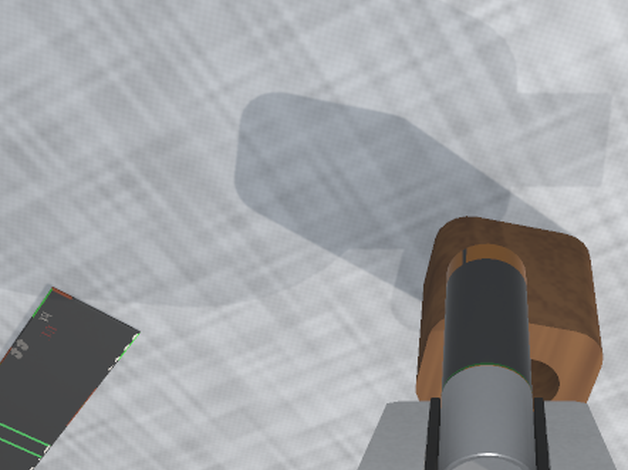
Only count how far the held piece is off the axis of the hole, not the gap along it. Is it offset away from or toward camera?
Toward
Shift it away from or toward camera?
Away
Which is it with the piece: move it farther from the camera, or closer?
Move it farther from the camera, 37.0 mm.
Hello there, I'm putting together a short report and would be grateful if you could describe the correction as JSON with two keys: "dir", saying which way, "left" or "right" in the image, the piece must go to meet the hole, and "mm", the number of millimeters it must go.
{"dir": "right", "mm": 6.9}
